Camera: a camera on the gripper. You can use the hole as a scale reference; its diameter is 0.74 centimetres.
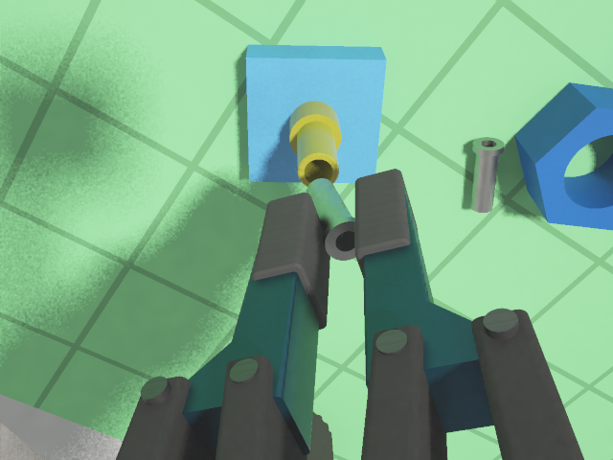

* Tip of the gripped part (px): [320, 191]
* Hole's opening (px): [318, 172]
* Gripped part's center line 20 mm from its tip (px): [342, 233]
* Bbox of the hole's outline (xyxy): [304, 159, 332, 185]
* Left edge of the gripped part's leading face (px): [306, 194]
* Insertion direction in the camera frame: [-0.03, -0.55, 0.84]
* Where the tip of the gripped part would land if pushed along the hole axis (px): [318, 172]
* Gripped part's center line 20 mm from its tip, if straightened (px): [324, 237]

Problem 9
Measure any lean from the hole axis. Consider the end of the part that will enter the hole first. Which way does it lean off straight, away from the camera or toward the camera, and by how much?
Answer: Away from the camera, 2°

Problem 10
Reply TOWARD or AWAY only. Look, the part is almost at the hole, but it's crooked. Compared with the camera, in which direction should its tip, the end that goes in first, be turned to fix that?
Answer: TOWARD

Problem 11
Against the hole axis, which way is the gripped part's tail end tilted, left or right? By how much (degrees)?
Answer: Right, 11°

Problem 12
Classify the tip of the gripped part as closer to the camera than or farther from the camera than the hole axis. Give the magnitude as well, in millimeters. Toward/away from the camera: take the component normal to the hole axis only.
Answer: Farther, 0.1 mm
